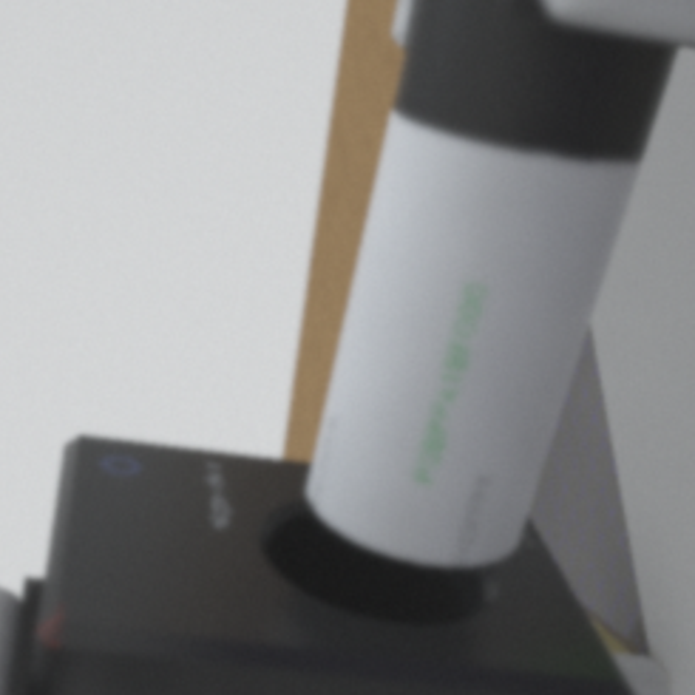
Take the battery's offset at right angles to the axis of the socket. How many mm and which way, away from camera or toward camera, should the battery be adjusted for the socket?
1.1 mm away from the camera.
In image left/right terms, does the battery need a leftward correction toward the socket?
Yes
